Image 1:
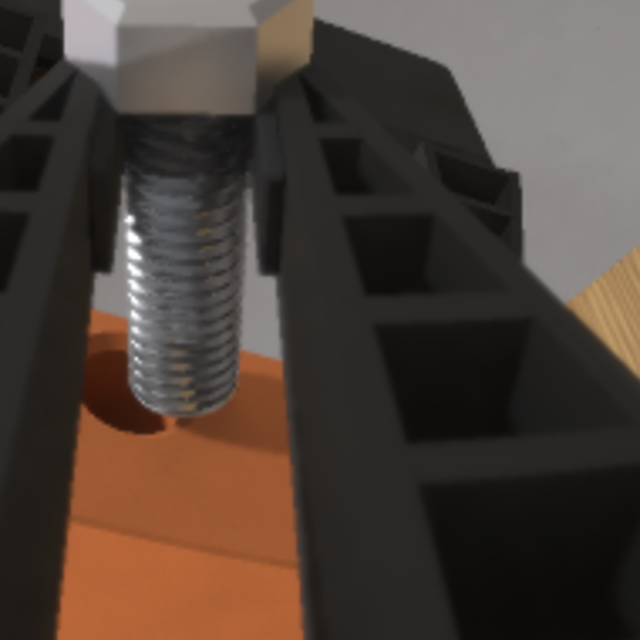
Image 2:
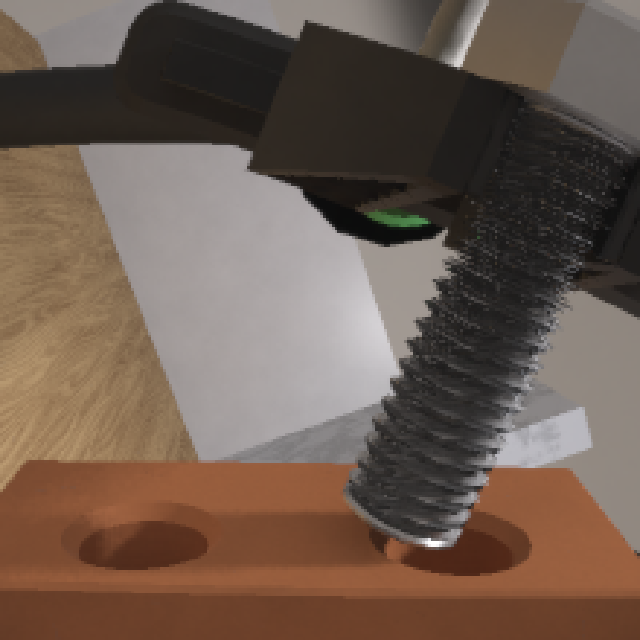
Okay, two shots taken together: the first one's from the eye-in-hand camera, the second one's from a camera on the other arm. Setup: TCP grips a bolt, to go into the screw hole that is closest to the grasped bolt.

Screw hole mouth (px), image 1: (133, 382)
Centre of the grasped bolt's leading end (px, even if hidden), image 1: (184, 382)
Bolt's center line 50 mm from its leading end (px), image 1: (187, 71)
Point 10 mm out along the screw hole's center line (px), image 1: (156, 335)
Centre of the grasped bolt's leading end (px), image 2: (398, 517)
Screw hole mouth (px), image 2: (451, 537)
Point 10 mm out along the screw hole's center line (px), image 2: (458, 462)
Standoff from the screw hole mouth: 3 mm
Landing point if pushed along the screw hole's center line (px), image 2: (397, 536)
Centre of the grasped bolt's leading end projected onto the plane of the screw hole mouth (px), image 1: (177, 394)
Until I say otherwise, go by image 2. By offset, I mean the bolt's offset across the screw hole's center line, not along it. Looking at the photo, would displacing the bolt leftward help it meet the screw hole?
No
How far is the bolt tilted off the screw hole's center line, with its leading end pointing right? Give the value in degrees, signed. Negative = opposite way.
-20
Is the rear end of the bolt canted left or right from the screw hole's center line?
Right
